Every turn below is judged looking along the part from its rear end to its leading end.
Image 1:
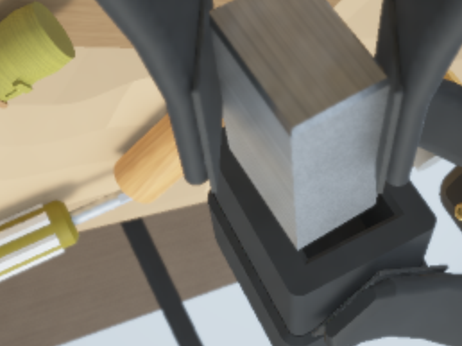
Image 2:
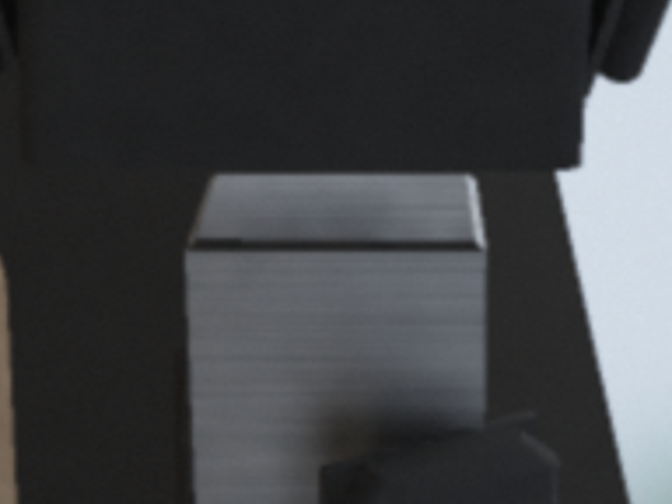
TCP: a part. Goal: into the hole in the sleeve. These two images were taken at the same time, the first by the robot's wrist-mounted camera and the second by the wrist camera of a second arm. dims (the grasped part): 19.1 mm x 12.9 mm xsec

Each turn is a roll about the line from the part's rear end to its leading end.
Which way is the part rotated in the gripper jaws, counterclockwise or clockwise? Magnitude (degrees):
counterclockwise, 32.0°
